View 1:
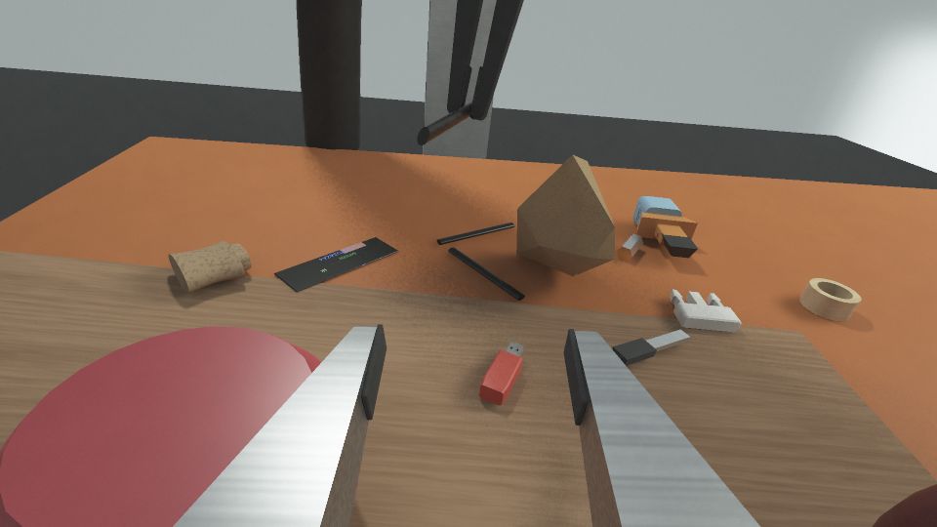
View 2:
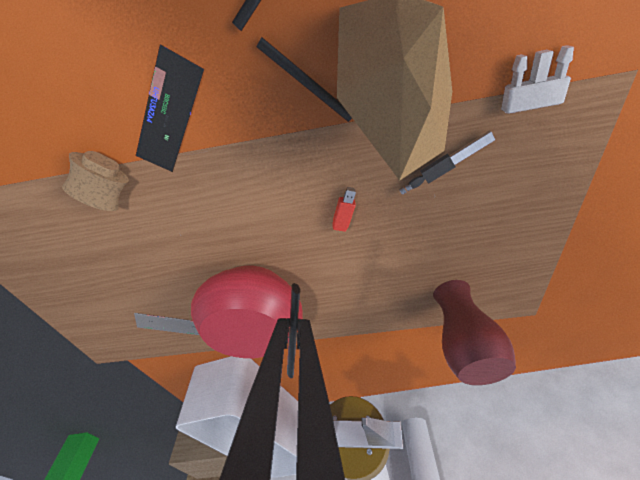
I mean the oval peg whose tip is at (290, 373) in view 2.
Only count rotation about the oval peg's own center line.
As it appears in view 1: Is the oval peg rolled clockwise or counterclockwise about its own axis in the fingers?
clockwise
